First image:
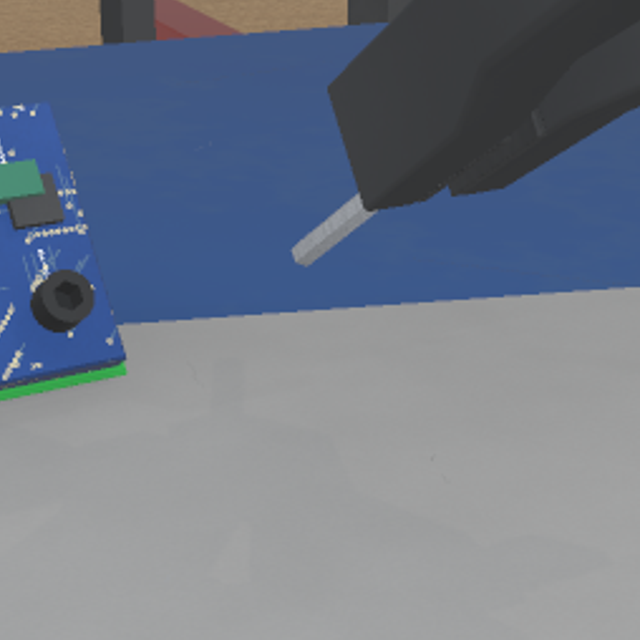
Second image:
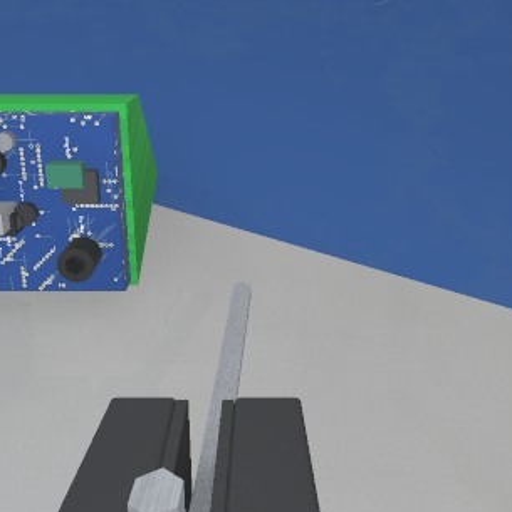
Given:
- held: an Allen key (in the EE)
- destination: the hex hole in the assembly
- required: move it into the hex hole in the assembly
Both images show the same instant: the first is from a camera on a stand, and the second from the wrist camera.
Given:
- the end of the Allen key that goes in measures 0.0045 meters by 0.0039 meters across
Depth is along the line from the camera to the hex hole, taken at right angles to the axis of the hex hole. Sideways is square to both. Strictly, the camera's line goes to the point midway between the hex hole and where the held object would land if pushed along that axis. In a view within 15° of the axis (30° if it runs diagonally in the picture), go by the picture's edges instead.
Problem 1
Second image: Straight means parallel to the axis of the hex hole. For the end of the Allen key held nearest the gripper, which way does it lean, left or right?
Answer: left

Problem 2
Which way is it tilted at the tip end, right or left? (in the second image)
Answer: right

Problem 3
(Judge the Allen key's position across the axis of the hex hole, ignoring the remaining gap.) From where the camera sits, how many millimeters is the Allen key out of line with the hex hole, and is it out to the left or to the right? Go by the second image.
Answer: 38 mm, to the right

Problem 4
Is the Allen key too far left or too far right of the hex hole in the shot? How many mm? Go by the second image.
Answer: Right, 38 mm

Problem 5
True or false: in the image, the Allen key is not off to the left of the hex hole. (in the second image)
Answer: True
